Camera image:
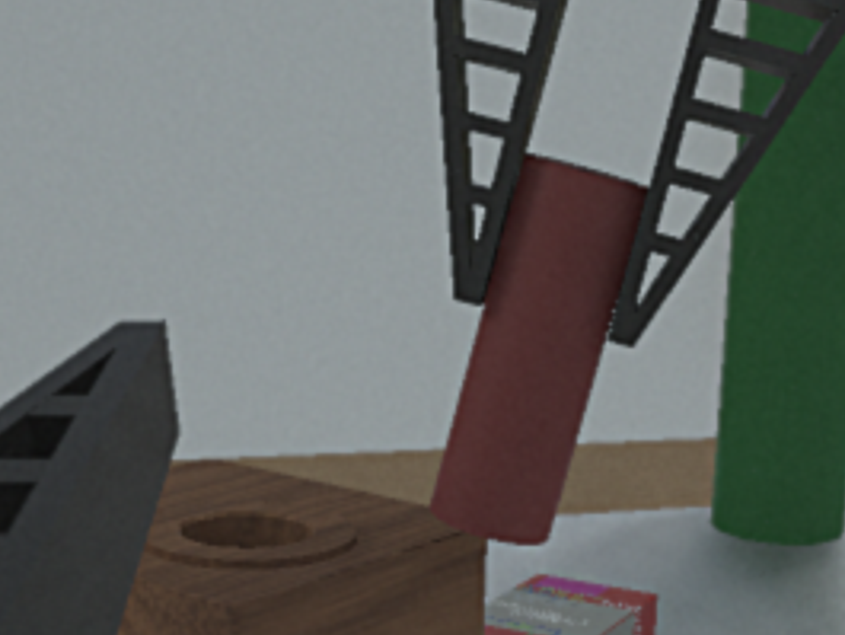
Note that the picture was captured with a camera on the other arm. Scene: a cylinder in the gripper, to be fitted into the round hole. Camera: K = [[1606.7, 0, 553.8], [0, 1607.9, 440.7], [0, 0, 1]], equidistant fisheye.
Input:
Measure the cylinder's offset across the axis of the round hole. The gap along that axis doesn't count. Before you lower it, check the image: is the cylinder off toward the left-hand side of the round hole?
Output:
No
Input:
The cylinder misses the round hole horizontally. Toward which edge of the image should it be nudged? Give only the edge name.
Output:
left
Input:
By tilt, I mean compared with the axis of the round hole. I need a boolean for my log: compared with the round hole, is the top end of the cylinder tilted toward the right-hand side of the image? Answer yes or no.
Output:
yes
